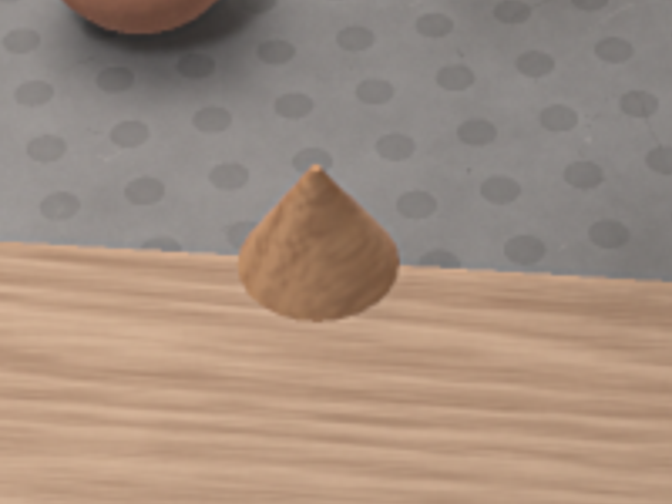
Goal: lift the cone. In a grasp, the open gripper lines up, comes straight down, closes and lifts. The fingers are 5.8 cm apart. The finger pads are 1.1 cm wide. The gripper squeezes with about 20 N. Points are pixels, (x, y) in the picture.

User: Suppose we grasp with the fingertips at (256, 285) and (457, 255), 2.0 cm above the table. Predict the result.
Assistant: The fingers miss it, and close on air.
